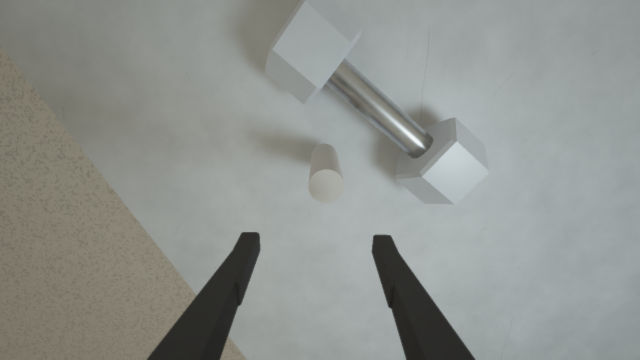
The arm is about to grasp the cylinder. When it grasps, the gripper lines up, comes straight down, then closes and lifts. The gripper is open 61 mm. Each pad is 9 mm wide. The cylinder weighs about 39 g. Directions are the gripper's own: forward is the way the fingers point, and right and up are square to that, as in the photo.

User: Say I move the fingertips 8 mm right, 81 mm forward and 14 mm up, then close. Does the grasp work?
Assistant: Yes.
